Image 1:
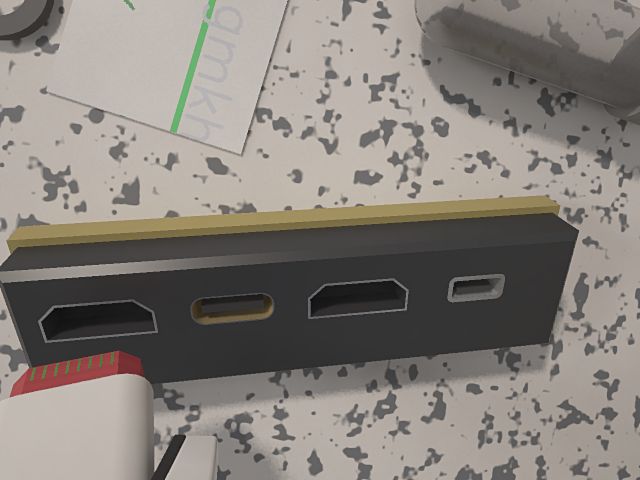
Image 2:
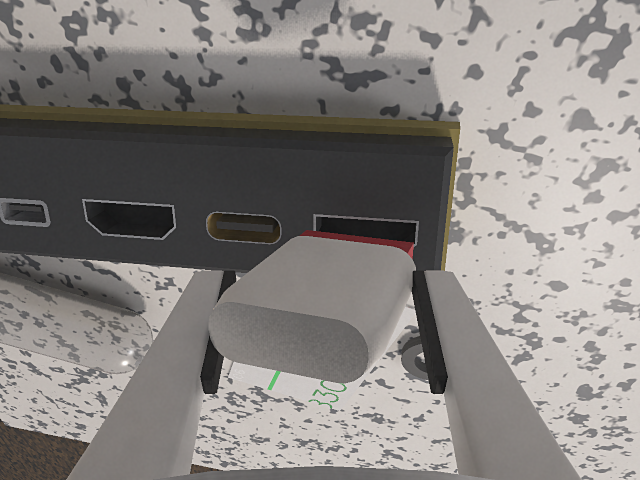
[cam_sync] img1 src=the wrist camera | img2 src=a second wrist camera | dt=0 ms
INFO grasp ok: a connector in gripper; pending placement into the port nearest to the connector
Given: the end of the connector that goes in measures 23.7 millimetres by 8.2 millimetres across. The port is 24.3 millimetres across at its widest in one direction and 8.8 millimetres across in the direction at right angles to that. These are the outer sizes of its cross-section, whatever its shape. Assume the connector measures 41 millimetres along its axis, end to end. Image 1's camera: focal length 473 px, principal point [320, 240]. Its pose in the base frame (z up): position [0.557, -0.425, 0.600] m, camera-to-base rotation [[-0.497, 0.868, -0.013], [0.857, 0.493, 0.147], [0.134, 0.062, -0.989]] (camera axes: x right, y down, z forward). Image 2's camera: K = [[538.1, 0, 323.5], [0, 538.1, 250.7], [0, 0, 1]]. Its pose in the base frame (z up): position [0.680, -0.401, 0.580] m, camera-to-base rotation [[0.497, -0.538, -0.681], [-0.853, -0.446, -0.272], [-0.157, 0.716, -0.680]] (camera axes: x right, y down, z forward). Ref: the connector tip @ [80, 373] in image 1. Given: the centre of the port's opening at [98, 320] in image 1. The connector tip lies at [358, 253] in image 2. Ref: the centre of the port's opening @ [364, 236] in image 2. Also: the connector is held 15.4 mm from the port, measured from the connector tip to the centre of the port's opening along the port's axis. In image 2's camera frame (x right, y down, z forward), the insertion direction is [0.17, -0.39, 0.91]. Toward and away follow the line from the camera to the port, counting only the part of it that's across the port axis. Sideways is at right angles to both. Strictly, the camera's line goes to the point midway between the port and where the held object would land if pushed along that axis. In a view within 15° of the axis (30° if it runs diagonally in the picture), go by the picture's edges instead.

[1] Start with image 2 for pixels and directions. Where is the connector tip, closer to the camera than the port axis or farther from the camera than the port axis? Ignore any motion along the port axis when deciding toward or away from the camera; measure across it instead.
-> Closer
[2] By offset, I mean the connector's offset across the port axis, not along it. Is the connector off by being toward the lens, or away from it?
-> Toward the lens, 2.0 mm.
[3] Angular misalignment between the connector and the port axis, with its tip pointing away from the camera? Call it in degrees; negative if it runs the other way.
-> +2
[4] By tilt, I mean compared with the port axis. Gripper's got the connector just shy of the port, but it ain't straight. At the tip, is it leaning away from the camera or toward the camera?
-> Away
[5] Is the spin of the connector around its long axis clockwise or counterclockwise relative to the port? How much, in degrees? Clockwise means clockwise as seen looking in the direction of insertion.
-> 0°
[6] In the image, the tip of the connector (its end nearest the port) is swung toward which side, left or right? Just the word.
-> right
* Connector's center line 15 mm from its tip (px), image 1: [70, 433]
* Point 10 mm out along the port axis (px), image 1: [85, 348]
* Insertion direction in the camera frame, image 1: [-0.15, -0.44, 0.88]
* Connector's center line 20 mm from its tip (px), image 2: [329, 288]
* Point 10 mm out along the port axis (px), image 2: [360, 252]
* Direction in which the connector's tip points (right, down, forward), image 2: [0.32, -0.31, 0.89]
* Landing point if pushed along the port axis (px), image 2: [365, 228]
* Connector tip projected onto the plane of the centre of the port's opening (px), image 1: [100, 327]
